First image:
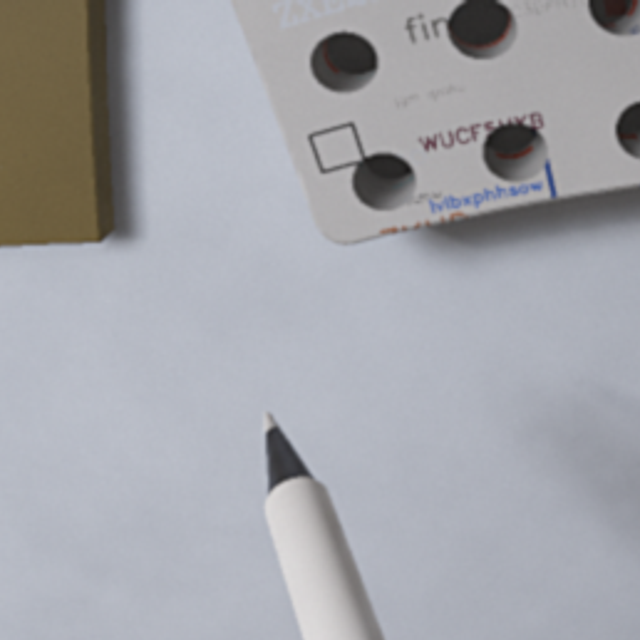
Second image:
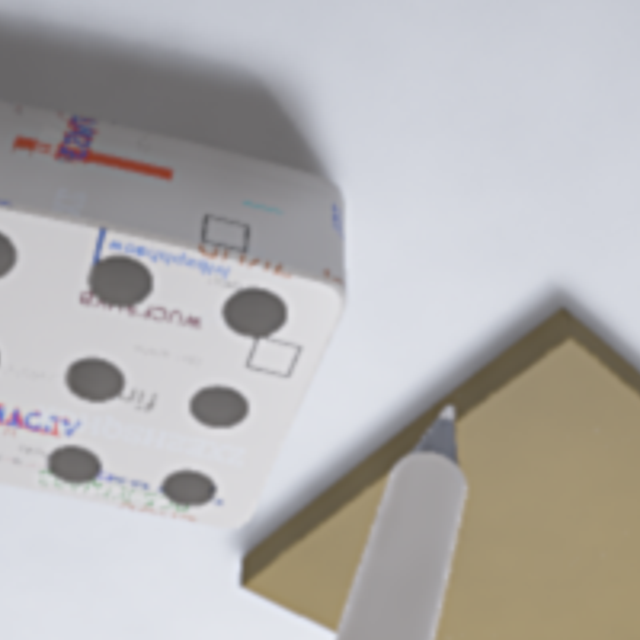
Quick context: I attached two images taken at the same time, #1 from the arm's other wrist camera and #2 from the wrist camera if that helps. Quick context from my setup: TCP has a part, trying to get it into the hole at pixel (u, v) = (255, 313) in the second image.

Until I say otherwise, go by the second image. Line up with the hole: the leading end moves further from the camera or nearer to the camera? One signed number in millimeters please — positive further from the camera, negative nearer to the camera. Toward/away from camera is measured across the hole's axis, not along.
15.0

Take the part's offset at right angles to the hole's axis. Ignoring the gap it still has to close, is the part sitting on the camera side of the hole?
Yes

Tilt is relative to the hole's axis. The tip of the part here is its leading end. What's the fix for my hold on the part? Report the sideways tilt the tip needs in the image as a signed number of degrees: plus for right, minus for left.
-12°

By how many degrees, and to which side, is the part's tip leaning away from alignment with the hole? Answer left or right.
12 degrees, right

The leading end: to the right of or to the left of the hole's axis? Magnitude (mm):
right, 35.1 mm

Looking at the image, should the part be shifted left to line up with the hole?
Yes

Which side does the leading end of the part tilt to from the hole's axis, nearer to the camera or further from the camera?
further

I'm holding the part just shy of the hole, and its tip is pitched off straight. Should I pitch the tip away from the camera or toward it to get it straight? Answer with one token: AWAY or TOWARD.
TOWARD
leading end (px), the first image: x=267, y=413
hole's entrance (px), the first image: x=384, y=182
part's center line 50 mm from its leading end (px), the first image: x=331, y=601
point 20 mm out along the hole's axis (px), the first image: x=377, y=207
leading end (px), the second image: x=449, y=408
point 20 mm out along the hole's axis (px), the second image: x=250, y=377
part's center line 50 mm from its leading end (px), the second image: x=403, y=574
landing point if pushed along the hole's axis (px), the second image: x=431, y=251
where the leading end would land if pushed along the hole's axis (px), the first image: x=300, y=317

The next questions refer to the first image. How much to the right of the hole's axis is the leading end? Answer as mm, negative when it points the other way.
-8.2

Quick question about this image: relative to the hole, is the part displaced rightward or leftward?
It's displaced leftward.
